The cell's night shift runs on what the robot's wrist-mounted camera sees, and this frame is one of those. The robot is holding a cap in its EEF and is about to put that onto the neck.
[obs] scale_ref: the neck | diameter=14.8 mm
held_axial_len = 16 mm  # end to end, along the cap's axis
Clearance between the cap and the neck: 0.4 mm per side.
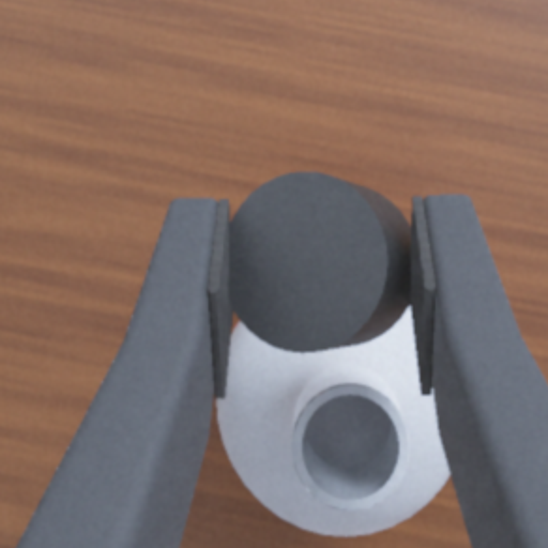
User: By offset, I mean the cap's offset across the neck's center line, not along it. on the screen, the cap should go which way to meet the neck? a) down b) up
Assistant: a
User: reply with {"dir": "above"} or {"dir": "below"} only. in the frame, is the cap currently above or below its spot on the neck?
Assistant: {"dir": "above"}
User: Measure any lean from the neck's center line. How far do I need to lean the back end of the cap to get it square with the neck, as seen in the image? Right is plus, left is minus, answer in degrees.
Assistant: 18°
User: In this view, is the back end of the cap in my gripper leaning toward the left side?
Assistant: Yes
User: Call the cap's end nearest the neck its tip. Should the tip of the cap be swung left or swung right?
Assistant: It should be swung left.
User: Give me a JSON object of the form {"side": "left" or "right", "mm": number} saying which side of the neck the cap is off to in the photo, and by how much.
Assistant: {"side": "left", "mm": 0.9}
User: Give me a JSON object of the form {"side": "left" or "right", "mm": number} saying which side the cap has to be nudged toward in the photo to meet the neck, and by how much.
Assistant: {"side": "right", "mm": 0.9}
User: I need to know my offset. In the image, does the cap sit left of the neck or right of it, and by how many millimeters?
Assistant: Left of it, 0.9 mm
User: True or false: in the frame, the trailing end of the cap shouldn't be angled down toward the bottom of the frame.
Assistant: False
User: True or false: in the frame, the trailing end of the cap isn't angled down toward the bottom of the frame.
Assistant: True
